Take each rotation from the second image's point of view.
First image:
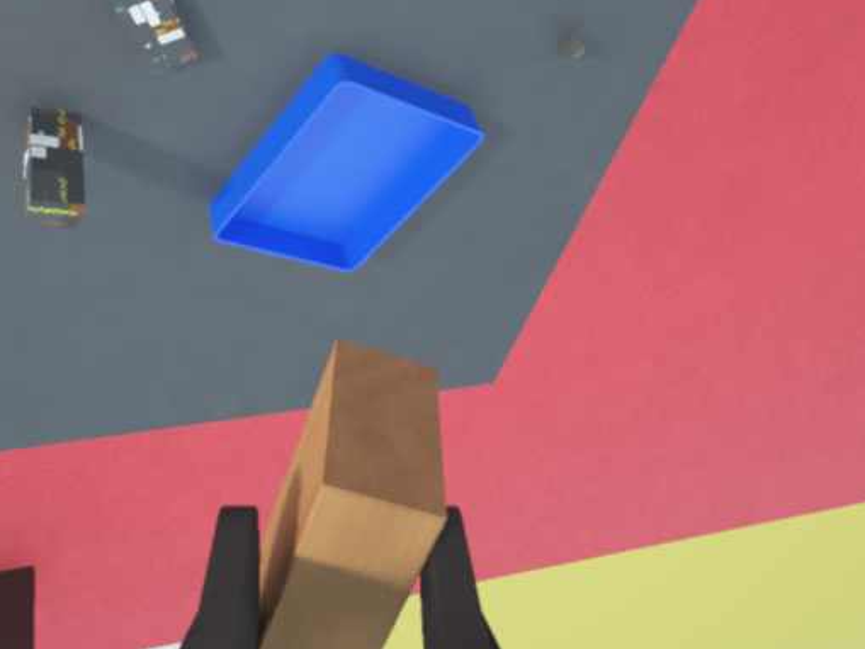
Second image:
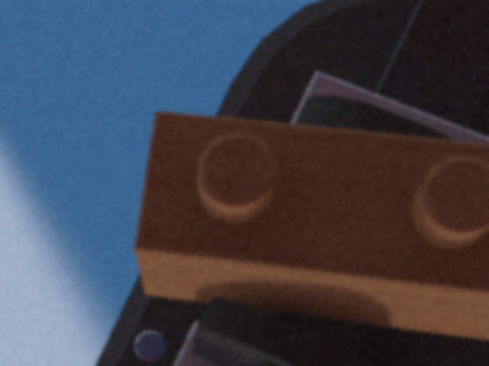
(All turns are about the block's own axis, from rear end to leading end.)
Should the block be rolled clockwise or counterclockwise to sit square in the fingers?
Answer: clockwise

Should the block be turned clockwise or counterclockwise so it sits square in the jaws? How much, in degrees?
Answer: clockwise, 17°
